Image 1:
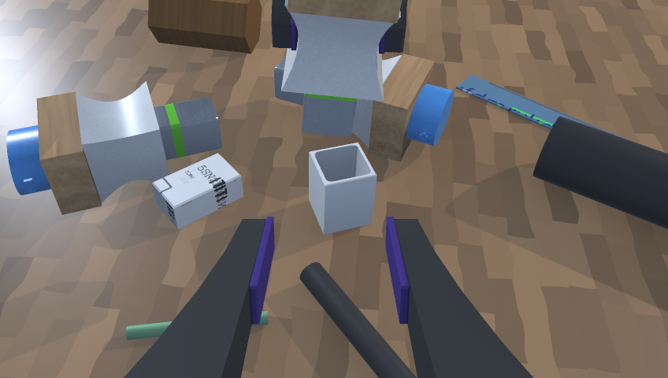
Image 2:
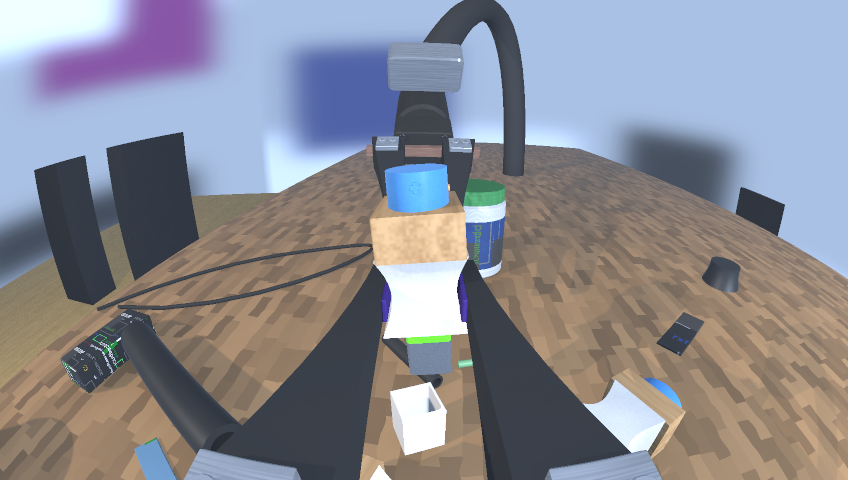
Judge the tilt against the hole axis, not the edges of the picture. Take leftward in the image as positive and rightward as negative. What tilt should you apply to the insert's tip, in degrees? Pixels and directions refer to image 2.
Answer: 4°
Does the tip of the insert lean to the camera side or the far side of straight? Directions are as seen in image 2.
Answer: It leans to the camera side, by 4°.
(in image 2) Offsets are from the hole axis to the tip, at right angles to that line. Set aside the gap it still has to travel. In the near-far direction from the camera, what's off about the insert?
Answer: It's too far from the camera.
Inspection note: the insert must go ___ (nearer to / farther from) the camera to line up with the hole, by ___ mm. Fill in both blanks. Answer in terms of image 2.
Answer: Nearer to, 1.7 mm
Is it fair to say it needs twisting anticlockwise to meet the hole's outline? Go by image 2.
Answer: Yes
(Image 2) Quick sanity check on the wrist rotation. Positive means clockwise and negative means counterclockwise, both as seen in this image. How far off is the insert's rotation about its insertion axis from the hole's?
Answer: 20°
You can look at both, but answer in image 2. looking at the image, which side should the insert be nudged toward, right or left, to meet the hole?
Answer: left
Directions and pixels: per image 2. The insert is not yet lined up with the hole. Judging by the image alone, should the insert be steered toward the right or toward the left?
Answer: Toward the left
